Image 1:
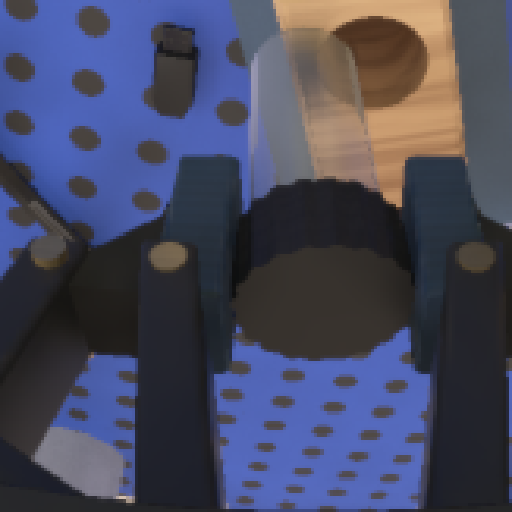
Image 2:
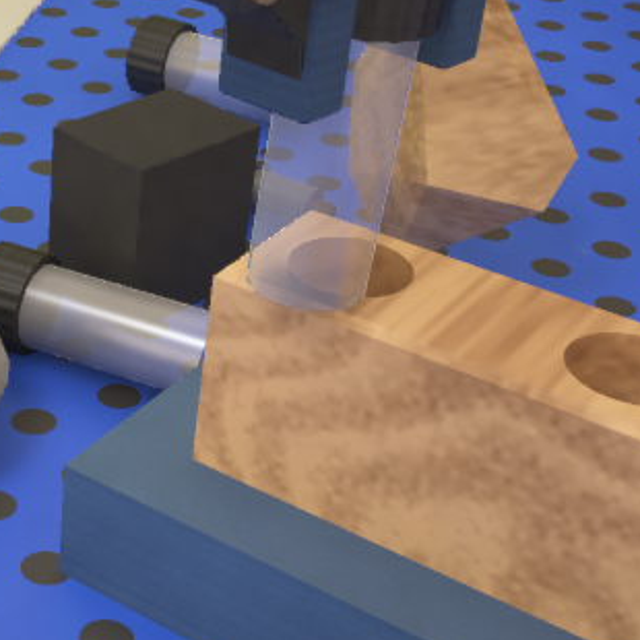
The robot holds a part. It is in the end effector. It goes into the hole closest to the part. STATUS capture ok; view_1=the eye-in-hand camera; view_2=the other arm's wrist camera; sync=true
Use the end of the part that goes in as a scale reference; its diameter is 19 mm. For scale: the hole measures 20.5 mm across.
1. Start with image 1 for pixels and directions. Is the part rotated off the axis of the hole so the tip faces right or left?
left
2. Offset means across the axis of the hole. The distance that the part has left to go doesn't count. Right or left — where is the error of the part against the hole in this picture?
Left
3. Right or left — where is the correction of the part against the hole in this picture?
Right
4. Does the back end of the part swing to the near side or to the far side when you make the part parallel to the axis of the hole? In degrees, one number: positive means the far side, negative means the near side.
+0.5
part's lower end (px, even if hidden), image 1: (303, 69)
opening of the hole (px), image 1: (372, 64)
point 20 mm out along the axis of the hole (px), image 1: (379, 132)
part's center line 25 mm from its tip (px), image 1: (311, 156)
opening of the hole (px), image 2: (350, 266)
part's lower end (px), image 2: (304, 288)
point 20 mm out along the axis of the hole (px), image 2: (370, 153)
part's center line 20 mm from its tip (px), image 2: (326, 170)
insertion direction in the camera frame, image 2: [-0.02, 0.81, 0.59]
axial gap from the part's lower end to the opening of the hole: 0.7 mm
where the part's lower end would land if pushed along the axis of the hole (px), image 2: (303, 292)
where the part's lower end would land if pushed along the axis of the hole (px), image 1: (303, 67)
